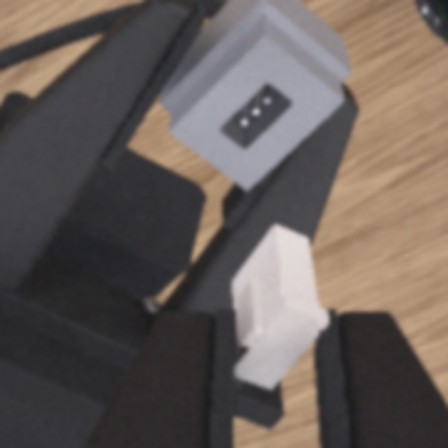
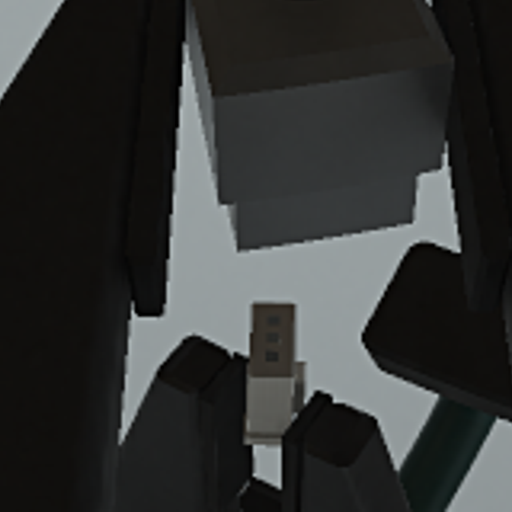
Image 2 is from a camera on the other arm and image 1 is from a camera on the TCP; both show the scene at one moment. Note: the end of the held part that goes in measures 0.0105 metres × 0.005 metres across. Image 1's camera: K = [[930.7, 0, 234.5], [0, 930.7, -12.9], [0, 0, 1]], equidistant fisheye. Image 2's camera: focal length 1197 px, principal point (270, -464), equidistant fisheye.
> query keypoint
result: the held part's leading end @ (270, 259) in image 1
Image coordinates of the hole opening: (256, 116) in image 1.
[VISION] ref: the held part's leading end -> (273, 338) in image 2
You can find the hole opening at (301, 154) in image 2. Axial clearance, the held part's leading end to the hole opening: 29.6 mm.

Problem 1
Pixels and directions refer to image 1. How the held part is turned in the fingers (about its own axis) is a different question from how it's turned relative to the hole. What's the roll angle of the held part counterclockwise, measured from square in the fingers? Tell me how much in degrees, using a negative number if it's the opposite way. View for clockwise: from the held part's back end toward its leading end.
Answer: -29.7
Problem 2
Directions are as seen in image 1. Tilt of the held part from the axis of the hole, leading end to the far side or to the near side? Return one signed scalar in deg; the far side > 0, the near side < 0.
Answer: -1.2
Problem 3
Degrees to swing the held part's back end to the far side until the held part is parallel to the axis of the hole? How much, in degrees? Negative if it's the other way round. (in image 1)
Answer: -1.2
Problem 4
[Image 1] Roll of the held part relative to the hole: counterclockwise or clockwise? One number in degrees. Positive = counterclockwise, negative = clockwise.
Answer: 12.2
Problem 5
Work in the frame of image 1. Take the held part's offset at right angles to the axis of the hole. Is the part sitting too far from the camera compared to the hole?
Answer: Yes
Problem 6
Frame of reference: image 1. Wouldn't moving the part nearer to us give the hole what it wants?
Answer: Yes
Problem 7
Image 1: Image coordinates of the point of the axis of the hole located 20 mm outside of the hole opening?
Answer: (259, 191)
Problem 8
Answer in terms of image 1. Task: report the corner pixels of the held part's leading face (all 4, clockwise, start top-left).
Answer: (274, 222), (309, 237), (265, 294), (231, 280)
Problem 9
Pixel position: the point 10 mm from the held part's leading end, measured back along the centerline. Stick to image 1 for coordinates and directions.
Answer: (275, 313)
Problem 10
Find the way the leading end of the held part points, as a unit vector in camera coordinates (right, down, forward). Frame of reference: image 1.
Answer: [-0.03, -0.38, 0.92]
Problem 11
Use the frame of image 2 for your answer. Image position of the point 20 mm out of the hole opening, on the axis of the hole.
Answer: (300, 271)
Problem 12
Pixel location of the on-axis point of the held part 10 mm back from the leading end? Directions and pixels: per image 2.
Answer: (270, 381)
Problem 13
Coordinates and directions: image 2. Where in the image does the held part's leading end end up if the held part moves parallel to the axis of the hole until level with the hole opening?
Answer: (269, 175)
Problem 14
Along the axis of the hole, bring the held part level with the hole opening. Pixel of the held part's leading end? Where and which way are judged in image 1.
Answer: (263, 139)
